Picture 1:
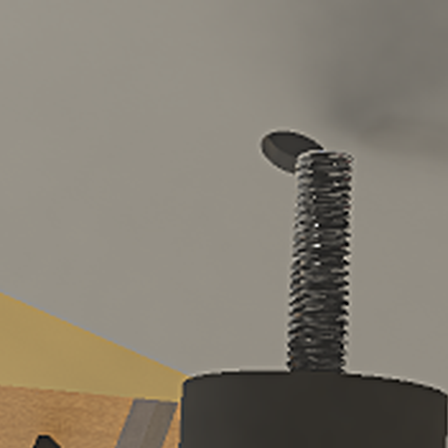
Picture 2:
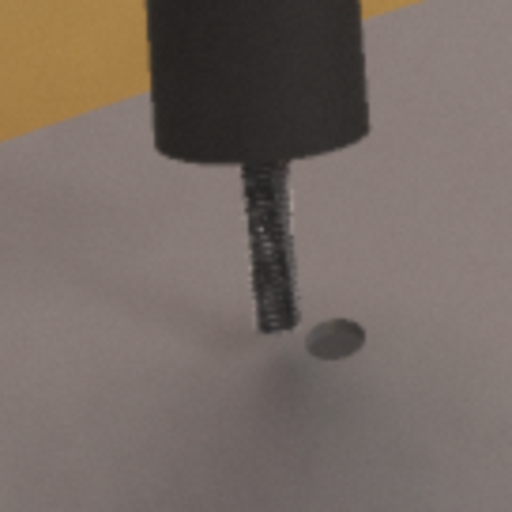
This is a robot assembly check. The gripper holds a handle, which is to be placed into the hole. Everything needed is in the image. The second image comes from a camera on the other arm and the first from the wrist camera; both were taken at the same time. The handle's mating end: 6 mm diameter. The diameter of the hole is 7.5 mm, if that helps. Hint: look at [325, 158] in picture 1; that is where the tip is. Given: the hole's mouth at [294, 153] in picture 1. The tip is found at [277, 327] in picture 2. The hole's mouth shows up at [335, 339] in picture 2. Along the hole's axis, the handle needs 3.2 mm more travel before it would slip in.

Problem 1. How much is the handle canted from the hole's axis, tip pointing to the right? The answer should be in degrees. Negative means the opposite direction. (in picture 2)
-6
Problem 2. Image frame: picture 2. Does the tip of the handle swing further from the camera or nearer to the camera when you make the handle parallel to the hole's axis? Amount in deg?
20° further
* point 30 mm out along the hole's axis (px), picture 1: [204, 405]
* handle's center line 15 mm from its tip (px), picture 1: [319, 305]
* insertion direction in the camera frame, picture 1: [0.28, -0.81, 0.51]
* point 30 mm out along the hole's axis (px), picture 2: [300, 135]
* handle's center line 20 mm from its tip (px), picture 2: [264, 164]
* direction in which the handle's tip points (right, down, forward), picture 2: [0.01, 0.93, 0.37]
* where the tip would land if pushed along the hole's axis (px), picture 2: [281, 347]
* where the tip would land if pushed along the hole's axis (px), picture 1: [334, 134]
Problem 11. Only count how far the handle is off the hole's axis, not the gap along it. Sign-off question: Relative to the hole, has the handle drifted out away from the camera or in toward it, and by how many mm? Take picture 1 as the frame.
In toward the camera, 5.7 mm
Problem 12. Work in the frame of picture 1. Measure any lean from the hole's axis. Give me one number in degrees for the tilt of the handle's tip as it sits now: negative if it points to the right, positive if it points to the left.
+15°
